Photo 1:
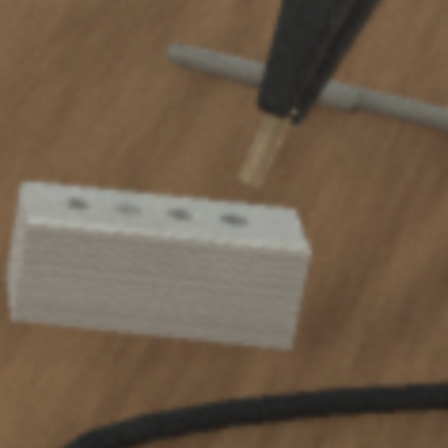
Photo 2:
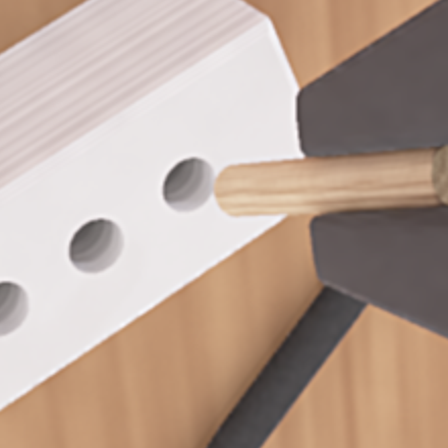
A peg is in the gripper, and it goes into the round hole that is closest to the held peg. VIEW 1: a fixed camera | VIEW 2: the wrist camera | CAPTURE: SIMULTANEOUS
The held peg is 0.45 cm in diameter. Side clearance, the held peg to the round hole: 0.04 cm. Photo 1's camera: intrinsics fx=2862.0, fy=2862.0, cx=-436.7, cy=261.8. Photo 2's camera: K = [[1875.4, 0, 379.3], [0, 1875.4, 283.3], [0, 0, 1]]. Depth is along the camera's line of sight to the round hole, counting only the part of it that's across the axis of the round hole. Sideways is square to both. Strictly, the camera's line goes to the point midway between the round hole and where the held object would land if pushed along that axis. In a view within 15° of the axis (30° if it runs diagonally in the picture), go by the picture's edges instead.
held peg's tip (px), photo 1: (248, 183)
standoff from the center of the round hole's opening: 6.8 mm
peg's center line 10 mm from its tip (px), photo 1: (270, 133)
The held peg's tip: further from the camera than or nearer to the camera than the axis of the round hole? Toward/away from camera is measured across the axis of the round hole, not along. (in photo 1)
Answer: further
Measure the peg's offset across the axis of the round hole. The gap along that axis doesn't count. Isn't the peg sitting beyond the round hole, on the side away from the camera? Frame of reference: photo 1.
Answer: Yes
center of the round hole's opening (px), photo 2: (189, 185)
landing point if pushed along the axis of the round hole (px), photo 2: (199, 160)
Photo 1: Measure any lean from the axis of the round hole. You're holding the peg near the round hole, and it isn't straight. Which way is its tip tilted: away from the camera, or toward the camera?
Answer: toward
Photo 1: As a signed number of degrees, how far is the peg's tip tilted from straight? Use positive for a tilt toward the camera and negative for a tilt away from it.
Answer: +21°
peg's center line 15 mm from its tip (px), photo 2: (343, 182)
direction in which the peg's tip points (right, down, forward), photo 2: [-0.61, 0.00, 0.79]
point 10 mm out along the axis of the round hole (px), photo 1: (243, 170)
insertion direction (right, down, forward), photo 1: [-0.08, 0.90, 0.42]
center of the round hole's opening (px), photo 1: (233, 220)
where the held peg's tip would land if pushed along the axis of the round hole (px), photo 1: (242, 217)
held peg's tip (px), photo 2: (236, 190)
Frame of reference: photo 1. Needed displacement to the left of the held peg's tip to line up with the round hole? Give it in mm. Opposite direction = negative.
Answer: 1.4
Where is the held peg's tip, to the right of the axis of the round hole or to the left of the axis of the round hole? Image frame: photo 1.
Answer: right
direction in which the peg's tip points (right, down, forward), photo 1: [-0.37, 0.92, 0.12]
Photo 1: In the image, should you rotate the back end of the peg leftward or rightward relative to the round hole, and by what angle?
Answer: Leftward, 12°
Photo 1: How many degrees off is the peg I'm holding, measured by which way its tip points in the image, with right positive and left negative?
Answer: -12°
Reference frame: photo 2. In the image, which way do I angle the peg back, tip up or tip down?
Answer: Tip up
